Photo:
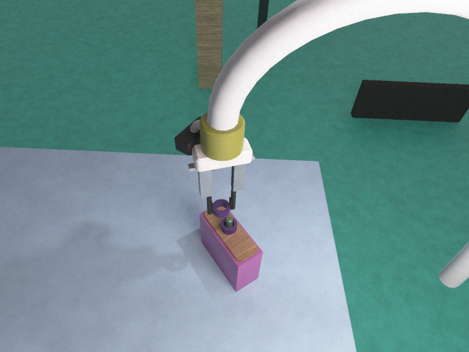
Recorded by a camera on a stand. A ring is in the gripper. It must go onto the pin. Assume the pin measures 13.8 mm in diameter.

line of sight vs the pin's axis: 35 deg
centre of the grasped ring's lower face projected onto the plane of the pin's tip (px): [221, 220]
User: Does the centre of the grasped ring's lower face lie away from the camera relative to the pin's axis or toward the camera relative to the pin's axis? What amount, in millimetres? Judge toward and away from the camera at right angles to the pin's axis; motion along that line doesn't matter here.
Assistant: Unclear from this view: probably between 11.0 mm toward and 1.0 mm toward. I'd look again from closer, or from another side.
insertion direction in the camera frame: [-0.03, 0.68, 0.74]
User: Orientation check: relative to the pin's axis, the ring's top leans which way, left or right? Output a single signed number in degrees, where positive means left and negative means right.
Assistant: 0
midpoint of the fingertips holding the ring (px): [221, 210]
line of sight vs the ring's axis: 36 deg
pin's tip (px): [229, 218]
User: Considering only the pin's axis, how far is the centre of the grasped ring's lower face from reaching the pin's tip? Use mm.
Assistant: Hard to tell from this far: about 0 to 56 mm. A closer look would help.
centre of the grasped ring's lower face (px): [221, 210]
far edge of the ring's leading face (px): [221, 204]
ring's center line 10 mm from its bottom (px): [221, 207]
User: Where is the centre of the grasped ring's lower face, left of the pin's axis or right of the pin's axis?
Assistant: left
